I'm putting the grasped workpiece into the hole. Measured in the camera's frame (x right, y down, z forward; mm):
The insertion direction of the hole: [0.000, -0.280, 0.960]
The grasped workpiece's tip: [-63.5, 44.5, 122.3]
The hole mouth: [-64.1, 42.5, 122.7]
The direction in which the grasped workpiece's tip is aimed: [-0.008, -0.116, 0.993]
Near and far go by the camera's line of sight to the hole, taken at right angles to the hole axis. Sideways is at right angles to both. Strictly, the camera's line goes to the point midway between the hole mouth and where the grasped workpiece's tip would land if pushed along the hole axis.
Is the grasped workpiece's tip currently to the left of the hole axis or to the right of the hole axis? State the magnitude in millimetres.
1.6 mm right

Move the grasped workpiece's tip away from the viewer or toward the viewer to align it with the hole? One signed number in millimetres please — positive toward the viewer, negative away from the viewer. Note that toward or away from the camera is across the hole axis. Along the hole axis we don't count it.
+1.0

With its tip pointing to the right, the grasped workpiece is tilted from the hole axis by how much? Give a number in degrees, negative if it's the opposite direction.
+6

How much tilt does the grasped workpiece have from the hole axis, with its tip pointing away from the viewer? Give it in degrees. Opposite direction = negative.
+8
